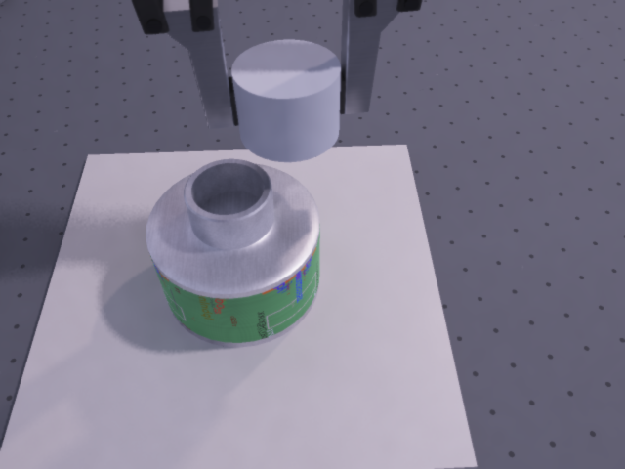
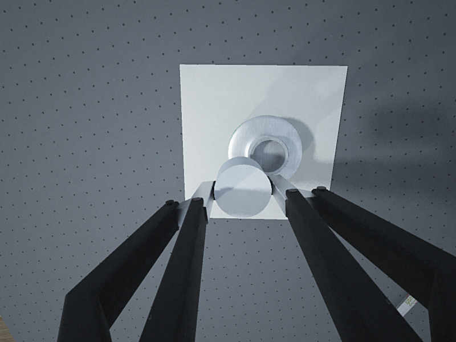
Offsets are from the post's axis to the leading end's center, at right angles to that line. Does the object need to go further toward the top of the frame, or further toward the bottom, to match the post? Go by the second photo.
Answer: Further toward the top
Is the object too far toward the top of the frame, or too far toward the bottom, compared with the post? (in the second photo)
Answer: Too far toward the bottom
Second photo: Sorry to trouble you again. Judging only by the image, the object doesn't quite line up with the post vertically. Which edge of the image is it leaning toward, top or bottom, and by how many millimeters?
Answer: Bottom, 17.2 mm
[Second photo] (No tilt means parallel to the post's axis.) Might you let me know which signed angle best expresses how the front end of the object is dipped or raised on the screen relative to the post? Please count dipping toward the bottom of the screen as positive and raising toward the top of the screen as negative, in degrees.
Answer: -3°
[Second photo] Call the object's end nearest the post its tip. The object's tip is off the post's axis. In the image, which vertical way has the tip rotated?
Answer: Up
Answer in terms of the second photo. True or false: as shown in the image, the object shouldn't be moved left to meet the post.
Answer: True
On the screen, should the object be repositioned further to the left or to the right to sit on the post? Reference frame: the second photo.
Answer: It should be repositioned further to the right.
